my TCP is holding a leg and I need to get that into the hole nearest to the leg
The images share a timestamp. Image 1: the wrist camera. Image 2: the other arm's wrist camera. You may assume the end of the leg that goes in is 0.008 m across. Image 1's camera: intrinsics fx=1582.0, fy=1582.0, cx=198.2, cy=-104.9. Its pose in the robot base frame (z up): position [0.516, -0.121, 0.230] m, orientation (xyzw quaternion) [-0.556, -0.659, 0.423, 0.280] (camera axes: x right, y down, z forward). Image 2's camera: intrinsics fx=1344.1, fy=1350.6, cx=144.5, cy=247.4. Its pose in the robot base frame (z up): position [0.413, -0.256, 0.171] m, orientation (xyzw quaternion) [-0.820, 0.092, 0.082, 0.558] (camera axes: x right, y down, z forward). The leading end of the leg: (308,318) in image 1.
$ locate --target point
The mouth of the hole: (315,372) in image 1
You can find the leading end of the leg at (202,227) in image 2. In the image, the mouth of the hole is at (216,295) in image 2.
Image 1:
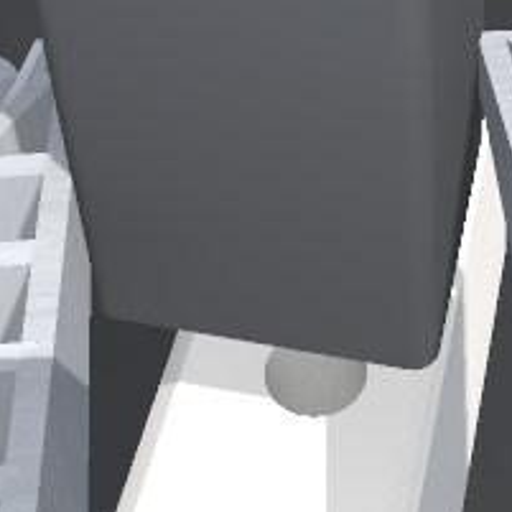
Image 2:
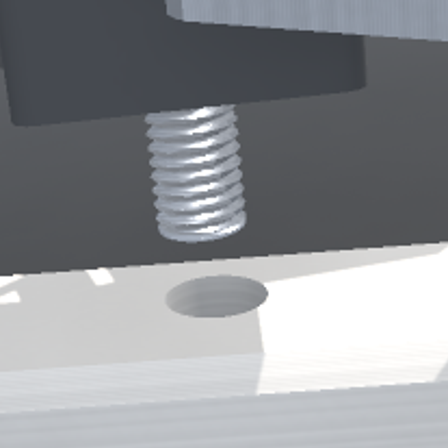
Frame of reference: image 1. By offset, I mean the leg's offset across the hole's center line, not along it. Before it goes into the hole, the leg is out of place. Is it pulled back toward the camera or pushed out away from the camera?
Pushed out
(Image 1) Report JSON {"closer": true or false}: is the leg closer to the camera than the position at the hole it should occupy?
{"closer": false}
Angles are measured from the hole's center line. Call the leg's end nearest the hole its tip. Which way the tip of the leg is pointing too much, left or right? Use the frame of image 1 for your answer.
It points too much to the left.
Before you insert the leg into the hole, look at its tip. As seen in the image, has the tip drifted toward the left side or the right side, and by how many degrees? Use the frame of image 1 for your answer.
The left side, 2 degrees
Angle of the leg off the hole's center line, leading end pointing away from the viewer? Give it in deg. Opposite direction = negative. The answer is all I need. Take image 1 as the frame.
-1
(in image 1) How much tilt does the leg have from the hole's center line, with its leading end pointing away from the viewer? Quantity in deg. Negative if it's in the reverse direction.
-1
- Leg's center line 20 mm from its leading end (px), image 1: (293,160)
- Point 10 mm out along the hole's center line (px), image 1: (305,302)
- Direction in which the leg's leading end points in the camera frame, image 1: [0.10, 0.80, 0.60]
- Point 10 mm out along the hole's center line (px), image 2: (208,190)
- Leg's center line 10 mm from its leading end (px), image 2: (190,116)
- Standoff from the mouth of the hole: 6.7 mm
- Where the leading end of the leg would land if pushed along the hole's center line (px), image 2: (207,297)
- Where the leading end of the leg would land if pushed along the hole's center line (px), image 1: (314,364)
